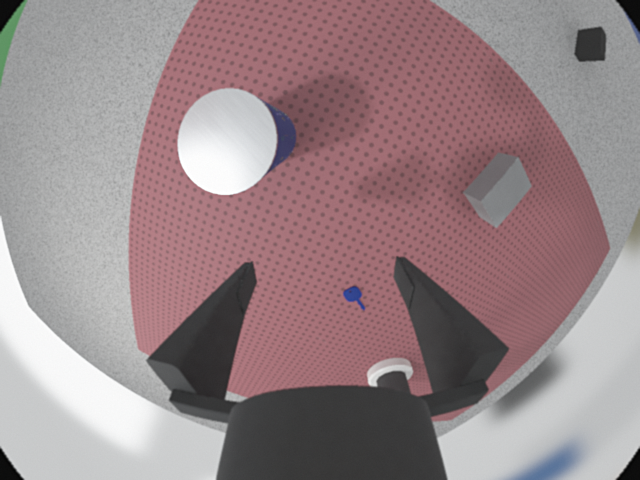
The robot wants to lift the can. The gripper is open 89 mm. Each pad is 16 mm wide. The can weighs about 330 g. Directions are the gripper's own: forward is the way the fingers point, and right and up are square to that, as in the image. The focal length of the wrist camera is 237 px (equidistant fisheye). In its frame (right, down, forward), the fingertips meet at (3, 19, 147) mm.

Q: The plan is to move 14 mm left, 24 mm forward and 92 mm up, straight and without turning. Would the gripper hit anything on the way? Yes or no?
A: Yes

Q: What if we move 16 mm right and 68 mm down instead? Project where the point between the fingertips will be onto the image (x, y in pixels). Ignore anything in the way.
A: (347, 340)

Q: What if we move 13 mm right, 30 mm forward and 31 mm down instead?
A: (342, 282)
